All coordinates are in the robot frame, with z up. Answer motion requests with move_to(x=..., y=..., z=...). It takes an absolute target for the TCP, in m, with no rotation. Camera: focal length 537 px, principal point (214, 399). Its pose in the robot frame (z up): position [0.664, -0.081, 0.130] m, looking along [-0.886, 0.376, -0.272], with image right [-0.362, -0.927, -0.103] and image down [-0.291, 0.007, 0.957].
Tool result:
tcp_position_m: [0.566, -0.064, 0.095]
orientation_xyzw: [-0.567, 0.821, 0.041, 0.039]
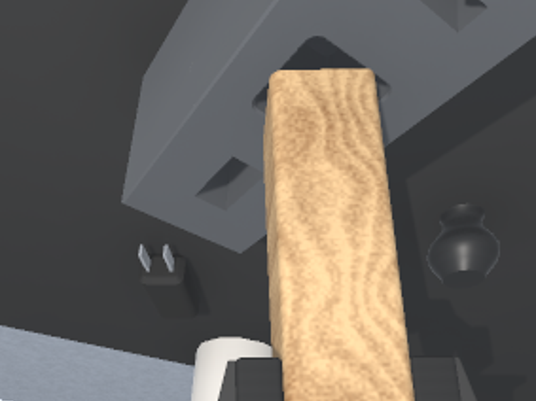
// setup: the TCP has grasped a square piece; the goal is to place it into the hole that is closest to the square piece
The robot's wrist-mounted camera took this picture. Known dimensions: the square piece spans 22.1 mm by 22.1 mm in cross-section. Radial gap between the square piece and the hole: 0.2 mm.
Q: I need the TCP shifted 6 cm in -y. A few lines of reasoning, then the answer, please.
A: Now at [0.566, -0.064, 0.095]
Move by [0.000, -0.060, 0.000]
x: 0.566 + 0.000 = 0.566
y: -0.064 - 0.060 = -0.124
z: 0.095 + 0.000 = 0.095
Final answer: move_to(x=0.566, y=-0.124, z=0.095)
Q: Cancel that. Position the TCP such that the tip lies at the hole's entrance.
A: move_to(x=0.567, y=-0.065, z=0.094)
